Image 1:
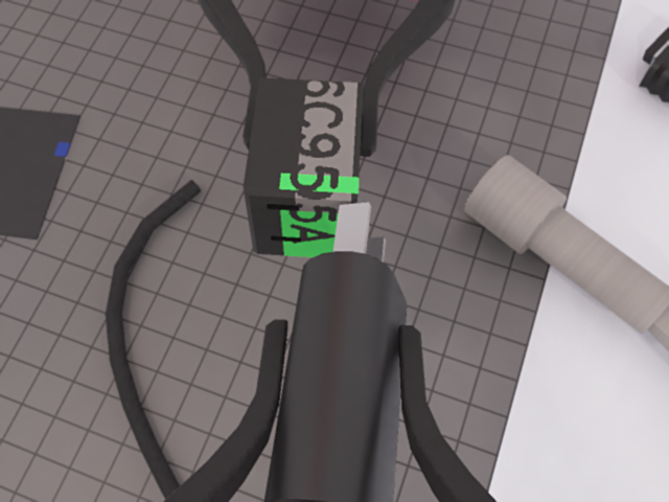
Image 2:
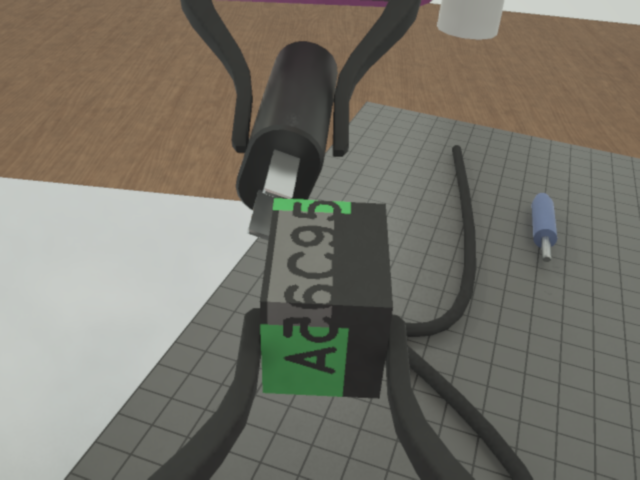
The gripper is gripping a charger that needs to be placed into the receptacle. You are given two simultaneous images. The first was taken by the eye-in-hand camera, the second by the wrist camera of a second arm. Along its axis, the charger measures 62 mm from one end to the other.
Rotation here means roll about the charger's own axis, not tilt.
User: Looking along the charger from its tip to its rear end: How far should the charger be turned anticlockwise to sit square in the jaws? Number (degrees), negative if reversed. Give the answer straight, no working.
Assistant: 18
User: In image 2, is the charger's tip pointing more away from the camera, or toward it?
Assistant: Toward
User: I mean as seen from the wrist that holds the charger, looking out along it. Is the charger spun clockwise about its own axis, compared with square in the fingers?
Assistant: No
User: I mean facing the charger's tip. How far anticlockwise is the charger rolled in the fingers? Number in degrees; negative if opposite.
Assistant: -18
